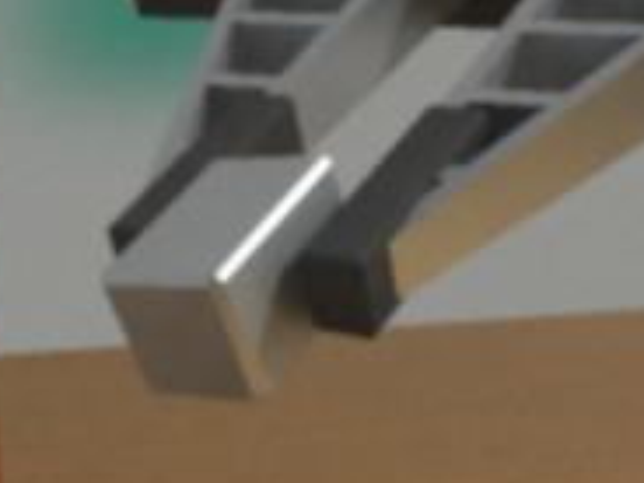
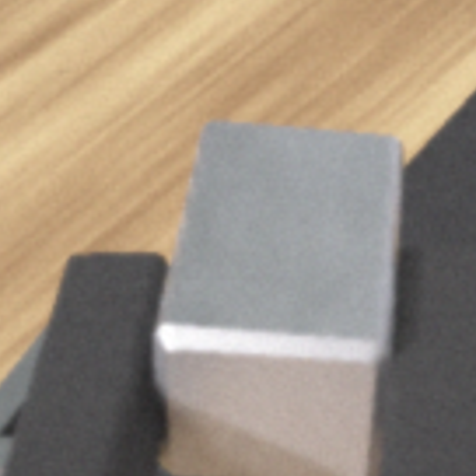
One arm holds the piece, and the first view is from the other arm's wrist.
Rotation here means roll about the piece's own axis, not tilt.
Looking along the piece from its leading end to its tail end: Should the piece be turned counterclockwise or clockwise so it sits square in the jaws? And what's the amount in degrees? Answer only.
8° clockwise
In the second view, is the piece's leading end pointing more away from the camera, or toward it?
away
